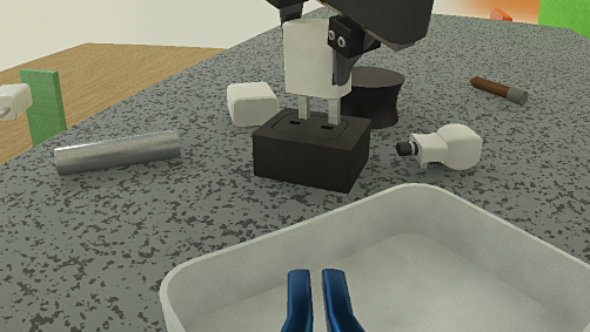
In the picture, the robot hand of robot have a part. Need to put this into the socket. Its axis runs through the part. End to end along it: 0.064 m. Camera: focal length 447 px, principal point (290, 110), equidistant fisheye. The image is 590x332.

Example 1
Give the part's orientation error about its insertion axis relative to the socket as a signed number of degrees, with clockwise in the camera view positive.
11°
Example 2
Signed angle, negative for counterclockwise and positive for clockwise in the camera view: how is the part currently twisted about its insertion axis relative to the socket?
11°
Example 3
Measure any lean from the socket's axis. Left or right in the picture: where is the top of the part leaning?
Left
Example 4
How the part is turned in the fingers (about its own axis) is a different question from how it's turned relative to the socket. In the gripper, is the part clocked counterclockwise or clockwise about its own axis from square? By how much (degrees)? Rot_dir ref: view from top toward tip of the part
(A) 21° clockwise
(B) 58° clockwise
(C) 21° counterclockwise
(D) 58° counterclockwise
C
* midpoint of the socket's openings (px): (310, 125)
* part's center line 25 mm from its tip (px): (318, 83)
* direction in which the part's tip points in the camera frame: [0.04, 0.95, 0.32]
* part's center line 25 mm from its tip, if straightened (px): (320, 83)
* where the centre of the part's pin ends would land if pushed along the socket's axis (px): (319, 126)
